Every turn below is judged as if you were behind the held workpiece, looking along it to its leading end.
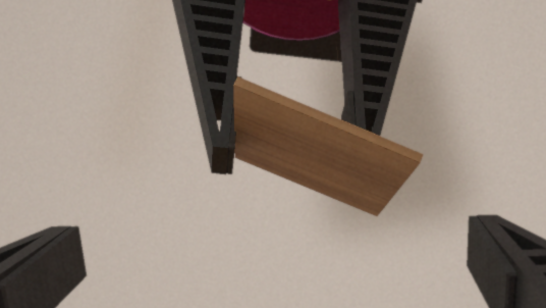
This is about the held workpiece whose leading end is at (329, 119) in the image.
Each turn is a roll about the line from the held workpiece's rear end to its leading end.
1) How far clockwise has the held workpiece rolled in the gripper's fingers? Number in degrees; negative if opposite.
-18
